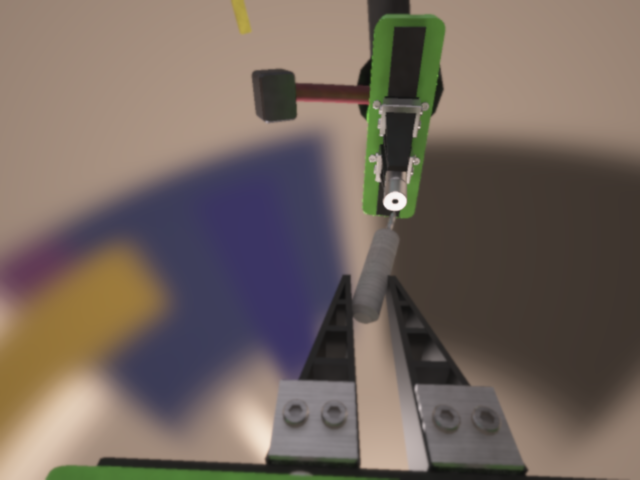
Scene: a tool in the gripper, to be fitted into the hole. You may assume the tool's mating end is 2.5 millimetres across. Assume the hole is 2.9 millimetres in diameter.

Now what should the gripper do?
Tilt the tool's back end 9° to the right and 6° toward the viewer, pivoting on its tip. Then push it straight in.

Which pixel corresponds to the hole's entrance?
[395, 201]

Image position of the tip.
[394, 211]

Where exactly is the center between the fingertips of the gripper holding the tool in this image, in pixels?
[368, 284]

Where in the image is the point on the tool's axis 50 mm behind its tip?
[365, 309]

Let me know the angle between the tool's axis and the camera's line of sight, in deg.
42°

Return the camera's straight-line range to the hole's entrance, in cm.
15.5 cm

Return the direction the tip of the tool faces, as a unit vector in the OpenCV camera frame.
[0.33, -0.70, 0.64]

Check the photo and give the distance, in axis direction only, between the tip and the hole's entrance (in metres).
0.0072 m

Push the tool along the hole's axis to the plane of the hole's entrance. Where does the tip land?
[394, 201]

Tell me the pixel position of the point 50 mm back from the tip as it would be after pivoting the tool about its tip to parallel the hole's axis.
[390, 303]
